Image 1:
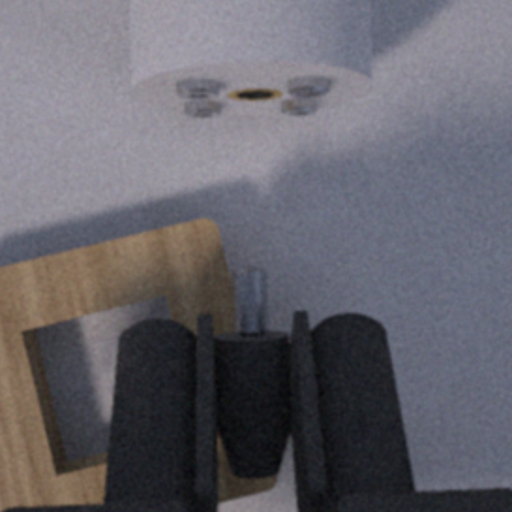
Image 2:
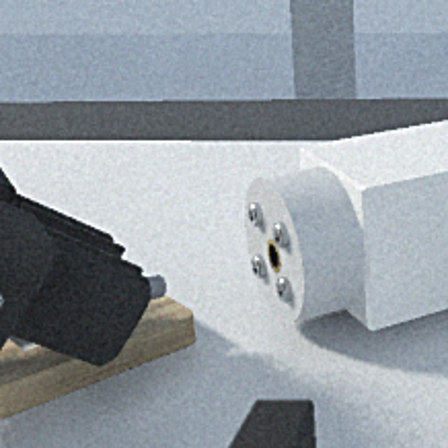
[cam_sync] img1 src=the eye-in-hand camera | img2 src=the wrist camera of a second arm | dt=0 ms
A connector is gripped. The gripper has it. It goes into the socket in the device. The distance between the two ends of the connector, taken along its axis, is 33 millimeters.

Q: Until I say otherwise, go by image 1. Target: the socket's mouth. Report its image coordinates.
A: (255,94)

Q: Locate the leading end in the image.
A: (250,266)

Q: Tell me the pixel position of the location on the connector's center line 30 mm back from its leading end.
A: (255,454)

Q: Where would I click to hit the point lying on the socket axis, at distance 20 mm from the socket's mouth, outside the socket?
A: (258,221)

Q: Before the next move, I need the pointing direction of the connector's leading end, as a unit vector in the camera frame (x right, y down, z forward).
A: [-0.03, -1.00, 0.01]

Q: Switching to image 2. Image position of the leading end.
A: (164,284)

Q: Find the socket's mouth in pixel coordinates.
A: (273,255)

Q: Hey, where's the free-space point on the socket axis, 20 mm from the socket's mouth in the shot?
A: (195,274)

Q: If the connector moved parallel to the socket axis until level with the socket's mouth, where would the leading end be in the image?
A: (271,259)

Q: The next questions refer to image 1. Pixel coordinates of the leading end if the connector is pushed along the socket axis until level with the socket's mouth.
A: (245,97)

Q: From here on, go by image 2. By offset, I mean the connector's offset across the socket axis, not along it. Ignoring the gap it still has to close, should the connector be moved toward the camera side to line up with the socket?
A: Yes

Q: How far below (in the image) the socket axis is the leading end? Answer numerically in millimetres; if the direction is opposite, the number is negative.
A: 0.7
